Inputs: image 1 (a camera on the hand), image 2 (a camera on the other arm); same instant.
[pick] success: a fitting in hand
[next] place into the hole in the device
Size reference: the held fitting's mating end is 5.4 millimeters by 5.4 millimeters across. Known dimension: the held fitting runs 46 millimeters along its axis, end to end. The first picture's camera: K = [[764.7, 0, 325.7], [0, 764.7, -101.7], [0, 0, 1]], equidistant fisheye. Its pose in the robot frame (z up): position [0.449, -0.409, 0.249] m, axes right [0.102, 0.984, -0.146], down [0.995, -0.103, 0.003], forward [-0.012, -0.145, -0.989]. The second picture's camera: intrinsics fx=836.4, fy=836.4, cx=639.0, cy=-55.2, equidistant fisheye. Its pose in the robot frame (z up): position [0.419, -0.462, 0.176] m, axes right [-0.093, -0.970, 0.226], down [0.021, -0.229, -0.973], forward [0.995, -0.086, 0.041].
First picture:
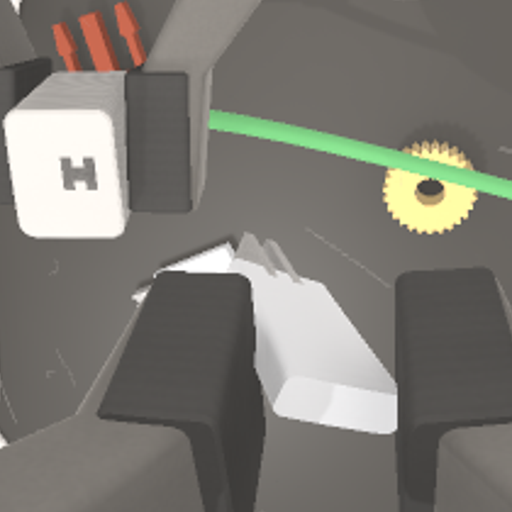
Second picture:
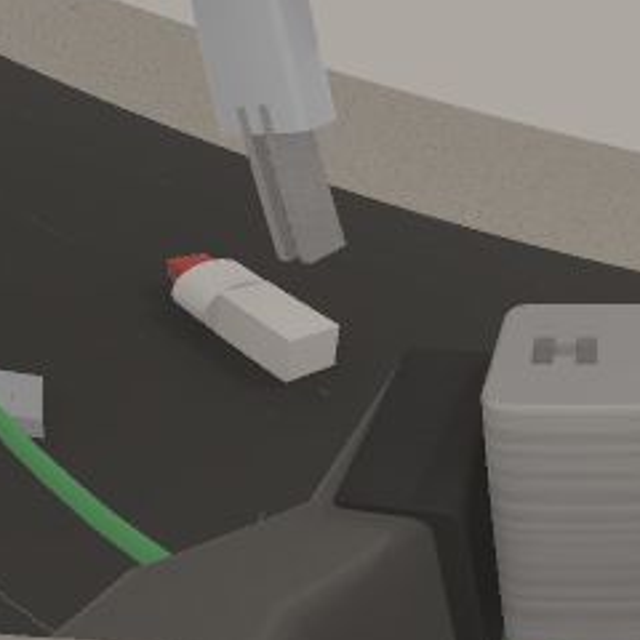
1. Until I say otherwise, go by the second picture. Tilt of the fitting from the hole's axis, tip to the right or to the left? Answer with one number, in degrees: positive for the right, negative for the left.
12
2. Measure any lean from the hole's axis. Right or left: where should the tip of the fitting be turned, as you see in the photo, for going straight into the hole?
left
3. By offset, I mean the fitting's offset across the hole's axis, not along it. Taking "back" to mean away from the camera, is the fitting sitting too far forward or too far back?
too far back
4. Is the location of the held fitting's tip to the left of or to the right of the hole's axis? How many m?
left, 0.0241 m
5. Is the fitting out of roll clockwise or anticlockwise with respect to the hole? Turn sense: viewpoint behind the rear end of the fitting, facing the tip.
clockwise
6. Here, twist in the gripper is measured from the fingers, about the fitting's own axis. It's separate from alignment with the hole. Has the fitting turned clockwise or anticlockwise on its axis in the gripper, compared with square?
clockwise
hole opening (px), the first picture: (78, 174)
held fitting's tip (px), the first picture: (253, 250)
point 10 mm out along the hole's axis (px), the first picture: (64, 196)
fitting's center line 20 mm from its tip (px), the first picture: (283, 304)
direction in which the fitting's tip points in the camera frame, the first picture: [-0.29, 0.05, 0.96]
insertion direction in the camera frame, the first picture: [-0.09, -0.01, 1.00]
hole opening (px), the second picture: (565, 350)
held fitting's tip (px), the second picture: (312, 253)
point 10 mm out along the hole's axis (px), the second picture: (561, 248)
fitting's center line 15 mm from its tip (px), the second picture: (274, 119)
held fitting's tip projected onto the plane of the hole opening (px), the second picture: (316, 289)
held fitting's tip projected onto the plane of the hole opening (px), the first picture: (253, 239)
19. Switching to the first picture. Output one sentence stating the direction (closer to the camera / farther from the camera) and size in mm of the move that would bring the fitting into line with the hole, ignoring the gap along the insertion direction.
Move it 2.8 mm closer to the camera.
